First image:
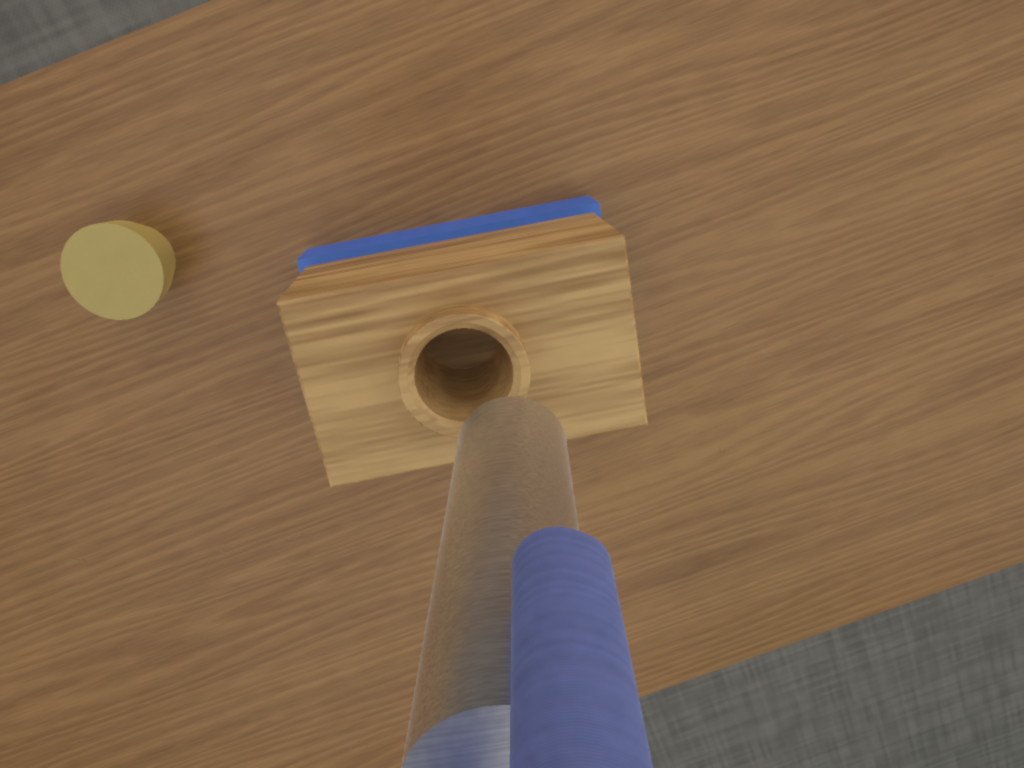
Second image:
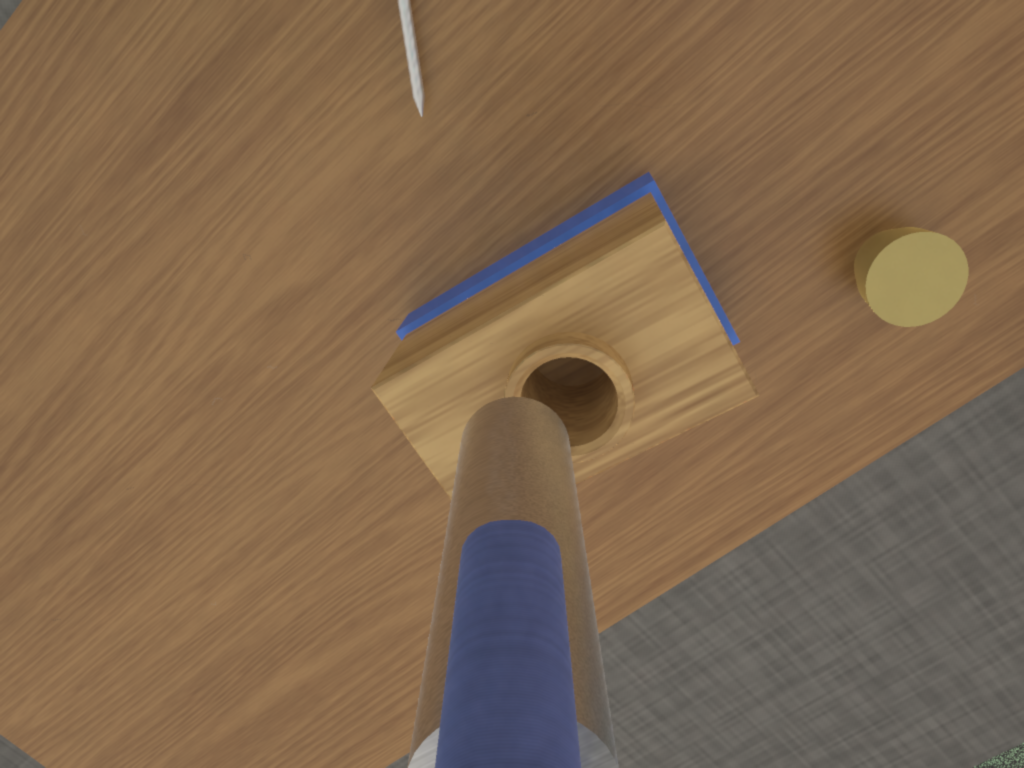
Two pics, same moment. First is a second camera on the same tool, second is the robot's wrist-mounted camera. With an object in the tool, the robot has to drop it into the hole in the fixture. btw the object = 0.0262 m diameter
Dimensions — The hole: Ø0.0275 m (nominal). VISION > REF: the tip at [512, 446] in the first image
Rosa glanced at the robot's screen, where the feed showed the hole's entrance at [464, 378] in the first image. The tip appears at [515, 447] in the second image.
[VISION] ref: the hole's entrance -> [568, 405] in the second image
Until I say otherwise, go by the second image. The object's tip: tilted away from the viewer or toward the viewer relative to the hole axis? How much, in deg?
Away, 3 deg
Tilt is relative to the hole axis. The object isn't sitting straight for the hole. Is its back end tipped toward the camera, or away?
Toward
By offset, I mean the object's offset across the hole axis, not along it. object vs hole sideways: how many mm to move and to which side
12.5 mm, right
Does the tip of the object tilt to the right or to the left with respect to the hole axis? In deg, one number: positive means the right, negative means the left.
-4
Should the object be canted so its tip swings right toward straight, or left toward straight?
Right
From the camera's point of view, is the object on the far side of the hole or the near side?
The near side
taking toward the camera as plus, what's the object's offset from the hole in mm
+1.4 mm
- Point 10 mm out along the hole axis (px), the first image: [465, 391]
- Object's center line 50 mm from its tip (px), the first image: [510, 565]
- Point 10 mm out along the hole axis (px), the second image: [568, 421]
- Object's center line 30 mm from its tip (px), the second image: [514, 510]
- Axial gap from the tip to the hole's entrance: 30.8 mm
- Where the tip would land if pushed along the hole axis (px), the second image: [524, 396]
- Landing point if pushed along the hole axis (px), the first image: [503, 400]
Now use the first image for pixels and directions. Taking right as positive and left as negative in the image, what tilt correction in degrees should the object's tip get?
-5°
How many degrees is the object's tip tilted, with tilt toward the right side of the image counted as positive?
5°
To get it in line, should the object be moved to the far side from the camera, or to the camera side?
To the camera side, 8.0 mm.
